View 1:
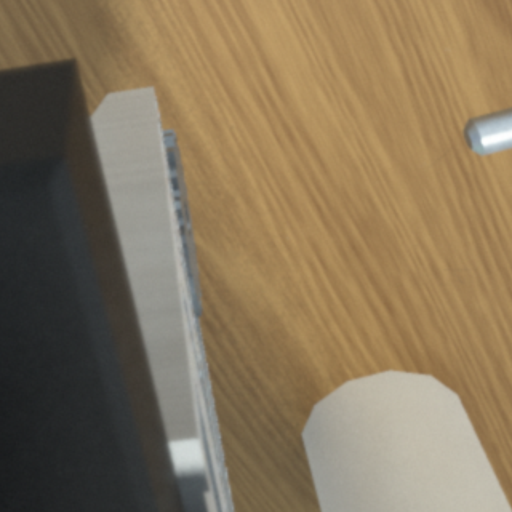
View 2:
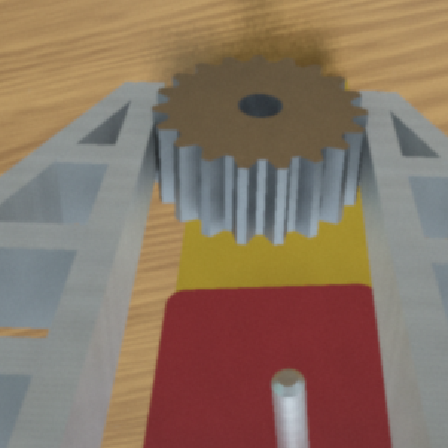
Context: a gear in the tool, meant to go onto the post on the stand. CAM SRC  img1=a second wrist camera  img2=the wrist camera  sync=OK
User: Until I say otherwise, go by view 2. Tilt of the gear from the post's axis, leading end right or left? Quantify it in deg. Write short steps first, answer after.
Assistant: Leading end at (257, 175)
10 mm back along its center line: (260, 108)
If it were straight, that would be at (251, 110)
The difference has a component of 8.7 px right
At about 8.38 px/mm, that's 8.7 / 8.38 = 1.0 mm
Its rear end leans asin(1.0 / 10) = 6° that way, so its leading end points left
Answer: Left, 6°
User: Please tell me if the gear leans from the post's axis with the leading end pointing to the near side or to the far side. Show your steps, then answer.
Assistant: If it were straight, the gear would be seen about 51° from end-on
It's seen about 53° from end-on
Its rear end leans 53 - 51 = 2° to the far side, so its leading end points to the near side
Answer: Near side
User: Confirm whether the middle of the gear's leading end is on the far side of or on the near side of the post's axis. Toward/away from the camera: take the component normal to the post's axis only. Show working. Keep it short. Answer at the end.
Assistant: View 2: leading end at (257, 175), post at (287, 378)
View 1: leading end at (187, 219), post at (467, 139)
Let g be the gap along the axis, d the offset away from view 2's camera, and s the offset to the right in view 2
s ≈ -1.8 mm
In view 2 it looks 24.1 mm out along the axis: 0.59 g + 0.81 d + 0.01 s = 24.1
In view 1 it looks 39.0 mm out along the axis: 0.97 g + 0.2 d - 0.14 s = 39.0
Solving: g = 39.8 mm, d = 0.8 mm
Answer: Far side
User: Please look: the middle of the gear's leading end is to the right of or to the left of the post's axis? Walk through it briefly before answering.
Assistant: Leading end at (257, 175), post at (287, 378)
Gap along the axis ≈ 39.9 mm
Pushed straight on, it lands at (276, 376)
Its miss has a component of 11.6 px left
Scale that way ≈ 6.51 px/mm
Offset = 11.6 / 6.51 = 1.8 mm
Answer: Left
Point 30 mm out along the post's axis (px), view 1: (253, 194)
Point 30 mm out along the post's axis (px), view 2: (276, 235)
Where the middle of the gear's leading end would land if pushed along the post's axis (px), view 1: (467, 147)
